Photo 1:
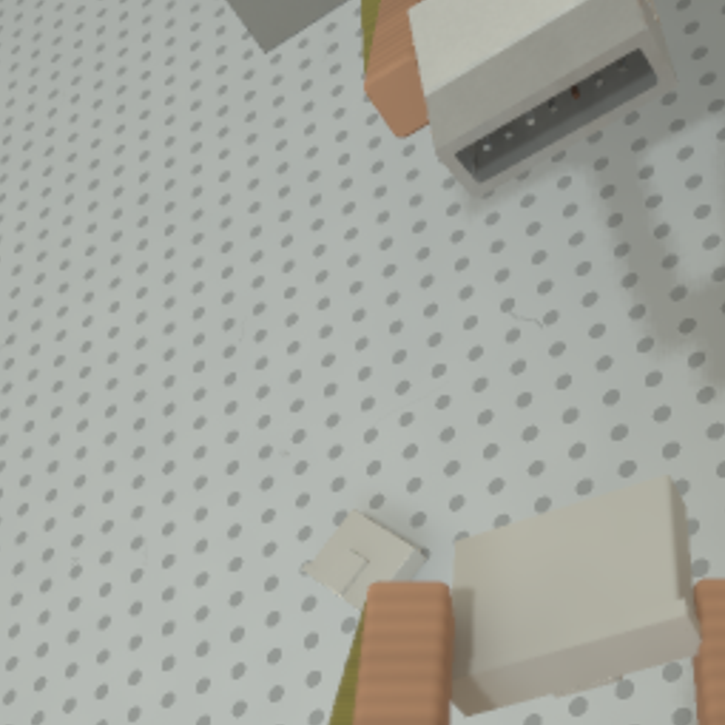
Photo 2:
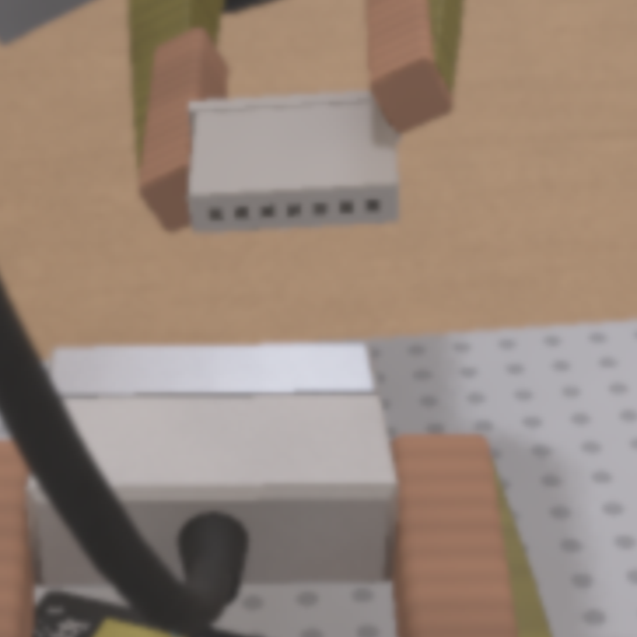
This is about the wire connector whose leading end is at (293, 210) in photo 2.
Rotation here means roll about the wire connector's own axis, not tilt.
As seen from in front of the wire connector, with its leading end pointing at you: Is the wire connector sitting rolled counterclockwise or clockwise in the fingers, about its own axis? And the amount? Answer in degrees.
24 deg clockwise
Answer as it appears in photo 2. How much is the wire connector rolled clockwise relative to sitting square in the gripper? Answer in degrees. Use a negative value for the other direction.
+24
